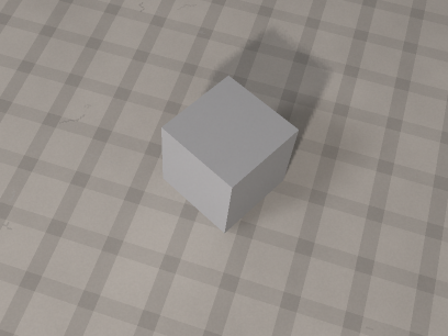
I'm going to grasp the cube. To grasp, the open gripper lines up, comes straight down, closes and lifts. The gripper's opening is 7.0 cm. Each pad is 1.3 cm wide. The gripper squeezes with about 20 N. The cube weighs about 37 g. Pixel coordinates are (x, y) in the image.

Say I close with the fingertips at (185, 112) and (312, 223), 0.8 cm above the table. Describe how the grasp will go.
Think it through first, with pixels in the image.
Way in: clear.
The fingers overlap it by 2.6 cm from their tips.
Width at the pads: 3.4 cm
Once gripped, the pads press on it head-on.
Weight: about 37 g
Center of mass: (226, 155), 0.7 cm horizontally from the middle of where it's gripped
The pads can hold that.
Answer: It's held firmly, and lifts cleanly.
